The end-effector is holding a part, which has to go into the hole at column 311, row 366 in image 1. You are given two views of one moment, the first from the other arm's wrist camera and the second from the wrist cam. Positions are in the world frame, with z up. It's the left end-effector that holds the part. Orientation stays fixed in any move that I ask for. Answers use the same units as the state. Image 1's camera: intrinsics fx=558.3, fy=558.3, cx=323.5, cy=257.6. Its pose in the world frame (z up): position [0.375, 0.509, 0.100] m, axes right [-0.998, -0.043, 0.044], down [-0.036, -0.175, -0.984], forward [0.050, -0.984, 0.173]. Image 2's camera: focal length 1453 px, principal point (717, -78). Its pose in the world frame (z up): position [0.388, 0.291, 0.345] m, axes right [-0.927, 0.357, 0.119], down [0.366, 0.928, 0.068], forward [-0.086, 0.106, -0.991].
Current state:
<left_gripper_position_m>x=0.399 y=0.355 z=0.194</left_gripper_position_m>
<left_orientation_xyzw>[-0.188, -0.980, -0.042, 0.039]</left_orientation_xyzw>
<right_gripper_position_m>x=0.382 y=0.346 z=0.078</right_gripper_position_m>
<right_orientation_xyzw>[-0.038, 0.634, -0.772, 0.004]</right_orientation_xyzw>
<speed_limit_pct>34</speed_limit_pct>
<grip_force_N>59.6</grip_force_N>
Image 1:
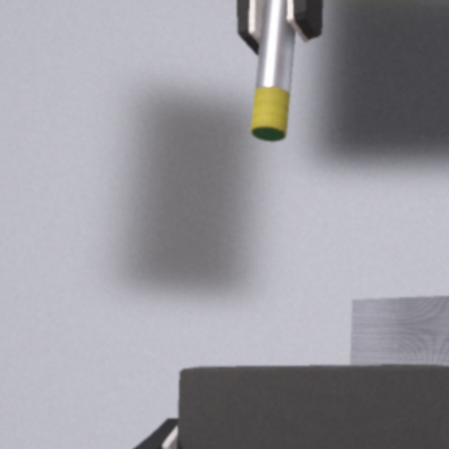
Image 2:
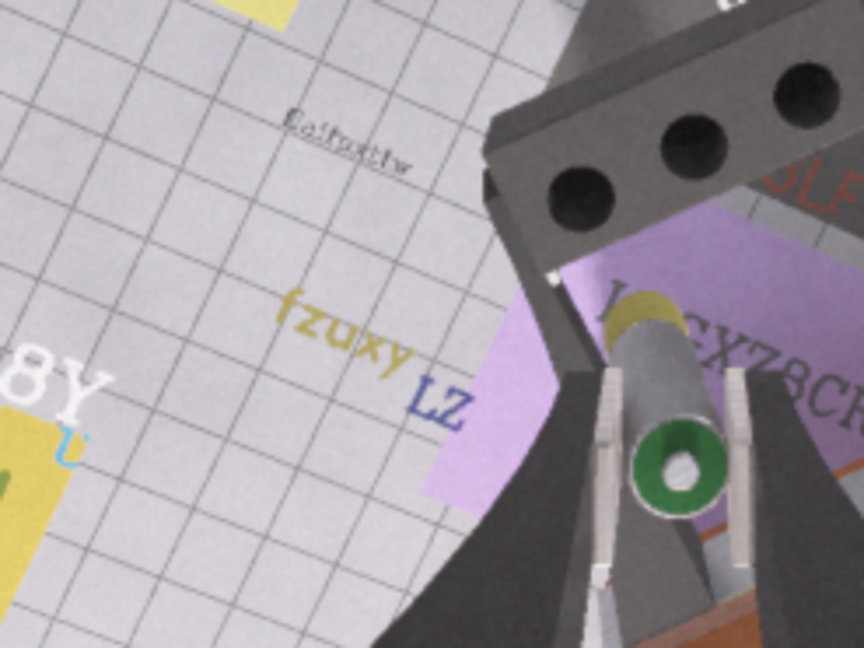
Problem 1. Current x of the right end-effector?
0.382 m
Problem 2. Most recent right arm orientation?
[-0.038, 0.634, -0.772, 0.004]
